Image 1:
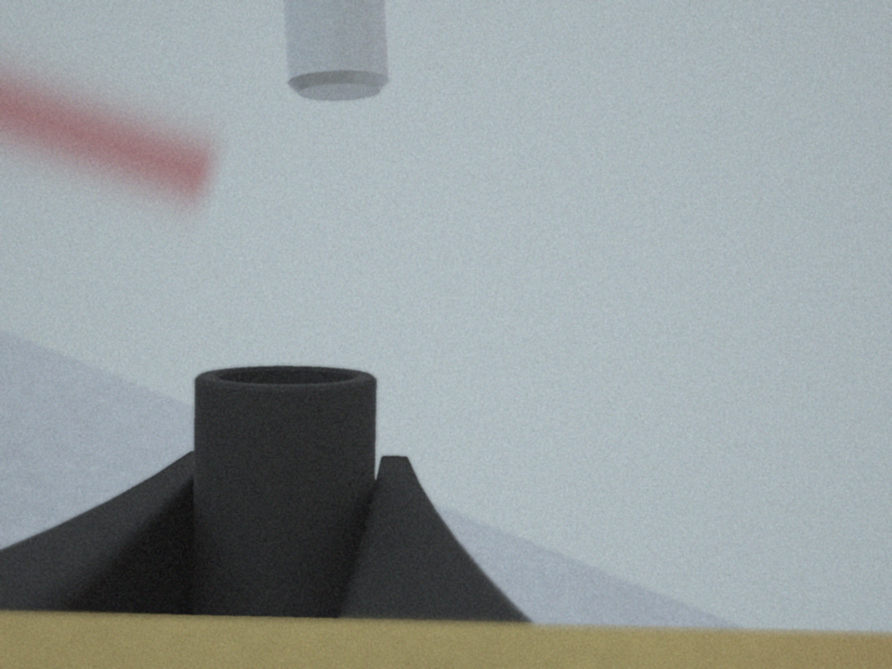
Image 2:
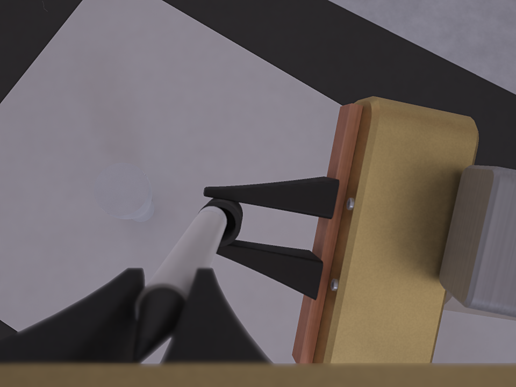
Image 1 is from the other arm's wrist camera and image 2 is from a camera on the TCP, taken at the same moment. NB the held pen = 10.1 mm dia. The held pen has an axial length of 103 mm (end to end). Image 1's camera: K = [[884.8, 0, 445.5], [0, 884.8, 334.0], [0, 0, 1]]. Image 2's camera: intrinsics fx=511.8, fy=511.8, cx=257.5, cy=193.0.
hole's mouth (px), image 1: (287, 374)
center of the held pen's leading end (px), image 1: (339, 92)
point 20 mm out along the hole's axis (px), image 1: (289, 172)
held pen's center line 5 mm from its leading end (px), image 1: (336, 41)
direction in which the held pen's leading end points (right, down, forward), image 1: [0.05, 1.00, 0.07]
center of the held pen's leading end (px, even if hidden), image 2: (211, 220)
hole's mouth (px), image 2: (218, 224)
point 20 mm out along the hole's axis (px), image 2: (214, 231)
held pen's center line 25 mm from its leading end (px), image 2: (203, 237)
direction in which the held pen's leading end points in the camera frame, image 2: [0.01, -0.14, 0.99]
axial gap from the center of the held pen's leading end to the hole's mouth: 28.1 mm
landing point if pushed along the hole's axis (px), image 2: (217, 212)
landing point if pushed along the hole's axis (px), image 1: (335, 374)
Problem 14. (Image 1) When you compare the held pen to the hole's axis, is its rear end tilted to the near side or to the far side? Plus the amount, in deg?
far side, 1°
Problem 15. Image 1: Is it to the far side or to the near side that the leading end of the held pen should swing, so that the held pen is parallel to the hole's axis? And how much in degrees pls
far side, 1°
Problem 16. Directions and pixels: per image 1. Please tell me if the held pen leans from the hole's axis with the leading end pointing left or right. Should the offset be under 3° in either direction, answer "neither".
right
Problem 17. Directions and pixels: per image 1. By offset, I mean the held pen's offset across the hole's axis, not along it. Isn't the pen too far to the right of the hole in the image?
Yes
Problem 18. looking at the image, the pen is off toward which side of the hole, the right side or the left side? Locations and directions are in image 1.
the right side
